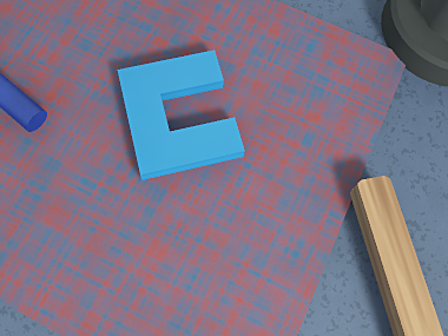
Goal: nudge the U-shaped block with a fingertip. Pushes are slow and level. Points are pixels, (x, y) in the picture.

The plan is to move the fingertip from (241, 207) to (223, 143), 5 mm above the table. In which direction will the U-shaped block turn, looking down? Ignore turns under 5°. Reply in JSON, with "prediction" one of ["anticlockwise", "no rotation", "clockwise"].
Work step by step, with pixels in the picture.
In the picture, it goes mostly up.
The center of mass is at (173, 113).
The push's line passes right of the center of mass.
Pushing up, right of the center of mass, turns it counterclockwise.
Answer: {"prediction": "anticlockwise"}
